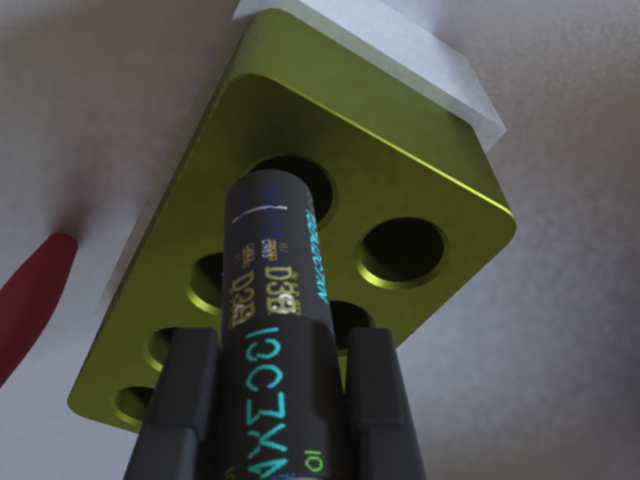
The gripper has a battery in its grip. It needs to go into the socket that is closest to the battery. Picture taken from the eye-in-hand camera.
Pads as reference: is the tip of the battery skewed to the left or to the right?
left
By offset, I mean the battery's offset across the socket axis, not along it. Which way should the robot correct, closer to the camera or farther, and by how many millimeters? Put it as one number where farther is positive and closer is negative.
+3.0 mm
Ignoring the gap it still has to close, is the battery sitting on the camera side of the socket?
Yes
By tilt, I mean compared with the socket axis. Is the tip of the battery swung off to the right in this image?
No.
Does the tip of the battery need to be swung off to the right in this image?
Yes.
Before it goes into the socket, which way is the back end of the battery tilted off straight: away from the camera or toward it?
The back end is tilted 3° away from the camera.
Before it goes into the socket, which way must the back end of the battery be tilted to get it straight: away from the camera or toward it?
The back end must be tilted 3° toward the camera.
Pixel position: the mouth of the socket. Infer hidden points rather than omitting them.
[287, 199]
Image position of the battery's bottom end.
[269, 204]
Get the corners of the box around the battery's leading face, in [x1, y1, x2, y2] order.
[224, 168, 311, 236]
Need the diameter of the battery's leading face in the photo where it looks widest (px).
87
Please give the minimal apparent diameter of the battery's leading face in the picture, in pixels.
68
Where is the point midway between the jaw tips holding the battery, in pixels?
[284, 367]
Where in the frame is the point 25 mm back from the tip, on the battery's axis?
[274, 280]
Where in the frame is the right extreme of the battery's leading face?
[311, 206]
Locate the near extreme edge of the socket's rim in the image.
[292, 159]
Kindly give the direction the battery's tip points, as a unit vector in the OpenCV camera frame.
[-0.11, -0.68, 0.73]
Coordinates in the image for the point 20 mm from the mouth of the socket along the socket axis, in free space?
[282, 248]
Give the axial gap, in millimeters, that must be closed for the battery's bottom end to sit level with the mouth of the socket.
7.6 mm
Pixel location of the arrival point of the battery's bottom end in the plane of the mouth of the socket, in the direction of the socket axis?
[271, 186]
